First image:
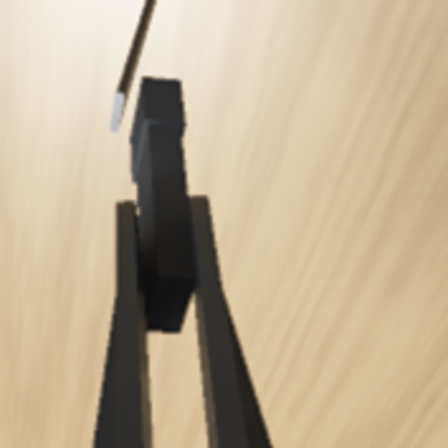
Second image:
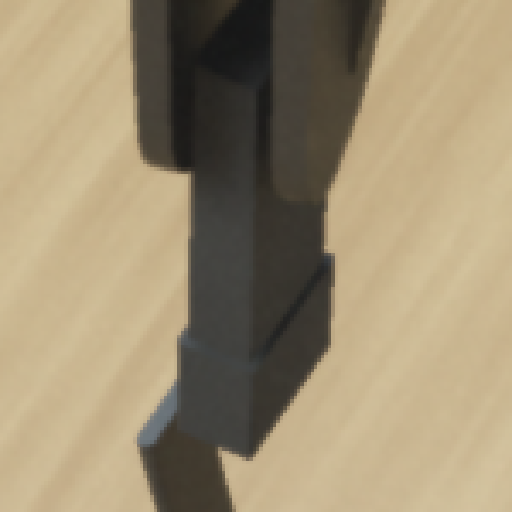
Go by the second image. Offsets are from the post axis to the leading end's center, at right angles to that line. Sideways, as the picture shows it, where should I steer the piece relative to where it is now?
Further left
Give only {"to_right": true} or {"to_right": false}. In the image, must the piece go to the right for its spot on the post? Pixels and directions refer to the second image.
{"to_right": false}
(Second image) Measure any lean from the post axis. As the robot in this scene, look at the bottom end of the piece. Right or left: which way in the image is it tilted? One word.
left
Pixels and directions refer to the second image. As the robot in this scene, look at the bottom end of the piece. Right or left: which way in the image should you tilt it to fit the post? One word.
right
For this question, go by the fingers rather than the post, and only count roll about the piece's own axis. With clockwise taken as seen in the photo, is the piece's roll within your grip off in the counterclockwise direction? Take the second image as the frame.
No
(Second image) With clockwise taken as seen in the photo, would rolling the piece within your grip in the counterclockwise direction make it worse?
No
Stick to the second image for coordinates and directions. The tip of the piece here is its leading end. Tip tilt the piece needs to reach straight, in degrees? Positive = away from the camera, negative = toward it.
-7.6°
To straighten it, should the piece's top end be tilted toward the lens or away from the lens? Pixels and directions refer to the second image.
Away from the lens, 7.6 degrees.
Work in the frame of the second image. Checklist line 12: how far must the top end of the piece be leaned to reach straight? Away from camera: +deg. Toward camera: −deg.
7.6°
